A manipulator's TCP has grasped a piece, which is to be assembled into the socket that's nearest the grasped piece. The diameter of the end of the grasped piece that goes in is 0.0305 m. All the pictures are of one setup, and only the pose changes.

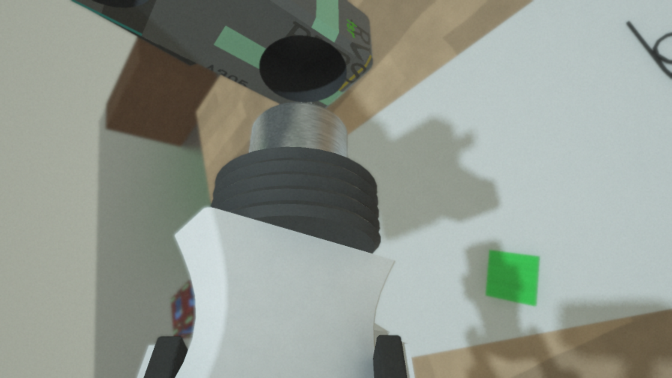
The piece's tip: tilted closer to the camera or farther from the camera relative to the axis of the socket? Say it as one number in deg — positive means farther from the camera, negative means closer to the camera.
0
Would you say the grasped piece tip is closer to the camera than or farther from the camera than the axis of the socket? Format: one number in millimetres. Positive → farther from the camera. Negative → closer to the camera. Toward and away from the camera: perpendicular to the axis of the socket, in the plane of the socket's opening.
0
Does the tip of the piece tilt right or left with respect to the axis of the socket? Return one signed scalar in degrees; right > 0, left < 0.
0
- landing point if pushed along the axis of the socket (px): [303, 72]

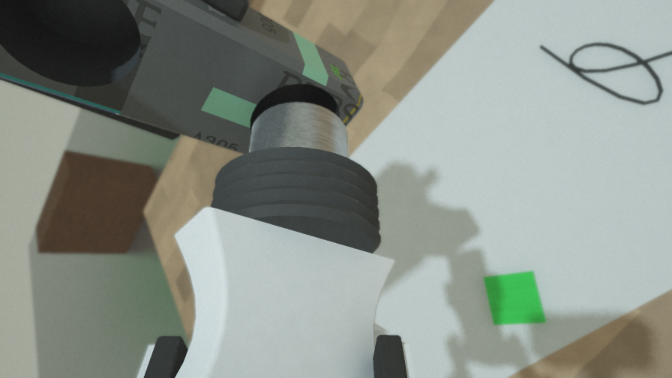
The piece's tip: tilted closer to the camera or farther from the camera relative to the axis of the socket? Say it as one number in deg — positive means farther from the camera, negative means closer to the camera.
-8
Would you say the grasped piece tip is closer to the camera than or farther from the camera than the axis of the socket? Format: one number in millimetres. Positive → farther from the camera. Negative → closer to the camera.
-3
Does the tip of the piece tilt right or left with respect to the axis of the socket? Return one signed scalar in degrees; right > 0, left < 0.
15
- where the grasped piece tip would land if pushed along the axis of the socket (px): [294, 115]

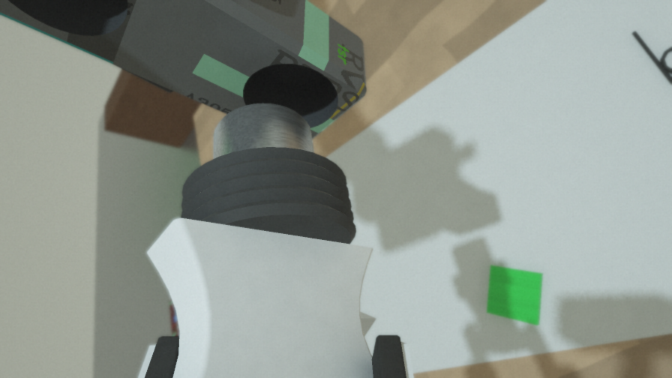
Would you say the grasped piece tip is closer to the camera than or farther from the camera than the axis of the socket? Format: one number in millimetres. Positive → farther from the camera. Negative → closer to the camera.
4
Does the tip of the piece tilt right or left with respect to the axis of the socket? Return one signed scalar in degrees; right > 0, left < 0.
-8
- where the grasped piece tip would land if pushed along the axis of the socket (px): [266, 106]

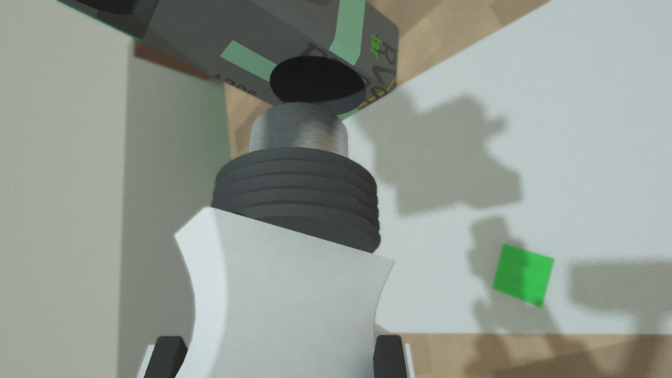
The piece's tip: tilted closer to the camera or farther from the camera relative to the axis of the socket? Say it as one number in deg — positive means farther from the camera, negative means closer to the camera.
9
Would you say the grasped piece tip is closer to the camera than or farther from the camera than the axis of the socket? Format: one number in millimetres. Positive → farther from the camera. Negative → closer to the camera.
5
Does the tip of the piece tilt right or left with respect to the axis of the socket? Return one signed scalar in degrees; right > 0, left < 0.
-5
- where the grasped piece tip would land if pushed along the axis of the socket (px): [306, 97]

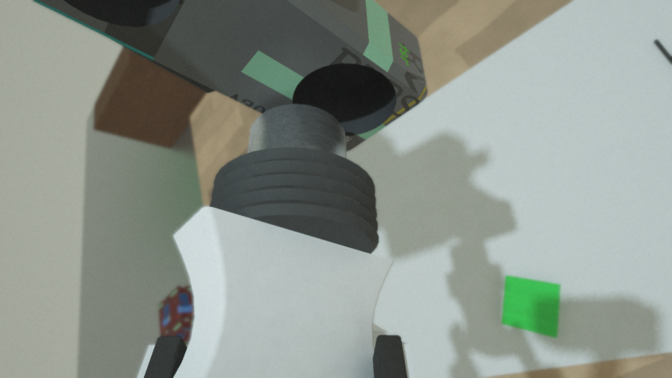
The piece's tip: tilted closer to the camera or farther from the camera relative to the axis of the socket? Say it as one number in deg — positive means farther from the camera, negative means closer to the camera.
1
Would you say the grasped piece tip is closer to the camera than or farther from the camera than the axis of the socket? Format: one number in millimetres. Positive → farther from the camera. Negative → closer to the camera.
12
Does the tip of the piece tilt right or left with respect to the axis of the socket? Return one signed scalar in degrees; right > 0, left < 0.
0
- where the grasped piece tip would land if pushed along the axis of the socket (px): [298, 129]

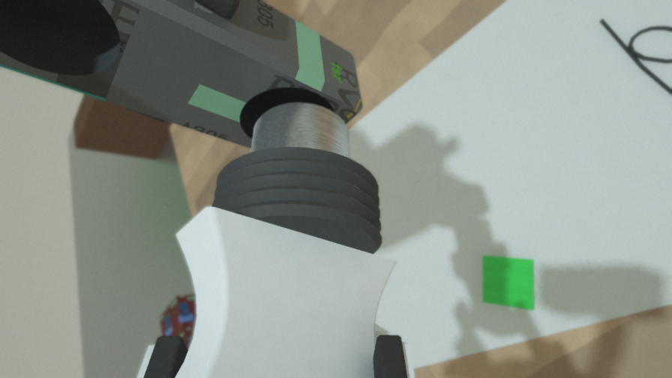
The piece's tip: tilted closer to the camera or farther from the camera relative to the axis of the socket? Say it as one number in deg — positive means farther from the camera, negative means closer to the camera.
0
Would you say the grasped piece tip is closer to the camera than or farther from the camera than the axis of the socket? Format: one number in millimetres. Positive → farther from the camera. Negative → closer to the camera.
-1
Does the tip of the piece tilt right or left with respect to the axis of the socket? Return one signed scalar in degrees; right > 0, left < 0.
6
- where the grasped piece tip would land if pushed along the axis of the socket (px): [301, 119]

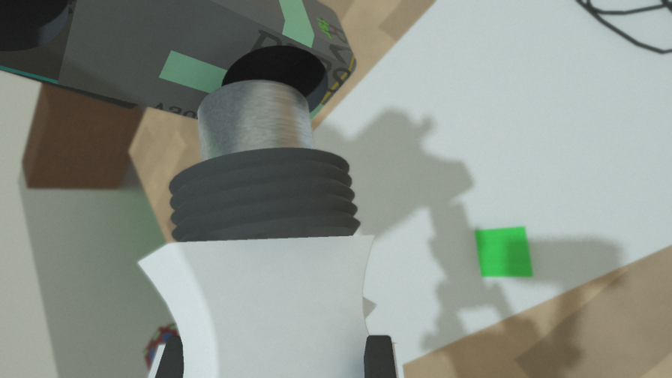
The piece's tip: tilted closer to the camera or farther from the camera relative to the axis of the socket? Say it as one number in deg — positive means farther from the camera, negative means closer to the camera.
-14
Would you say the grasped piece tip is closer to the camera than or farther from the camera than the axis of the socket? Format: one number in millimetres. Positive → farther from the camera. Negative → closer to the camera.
0
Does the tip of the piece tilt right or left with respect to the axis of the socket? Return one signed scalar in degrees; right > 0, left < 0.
5
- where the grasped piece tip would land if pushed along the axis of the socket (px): [251, 96]
